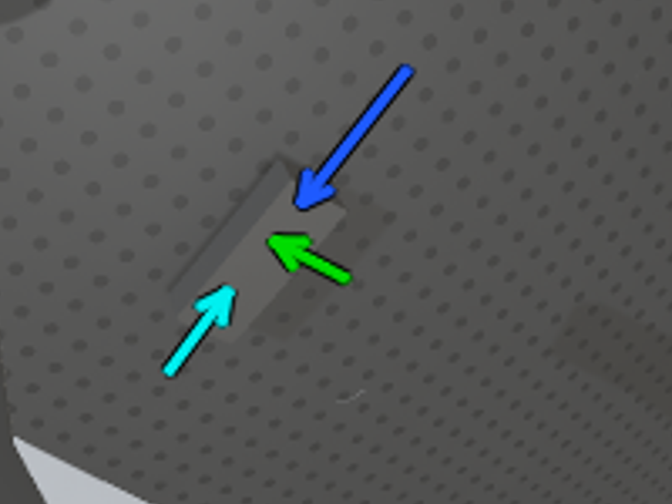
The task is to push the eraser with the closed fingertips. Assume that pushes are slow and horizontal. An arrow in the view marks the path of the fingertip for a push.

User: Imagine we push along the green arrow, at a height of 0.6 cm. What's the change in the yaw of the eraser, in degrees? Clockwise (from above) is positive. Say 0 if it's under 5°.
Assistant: -29
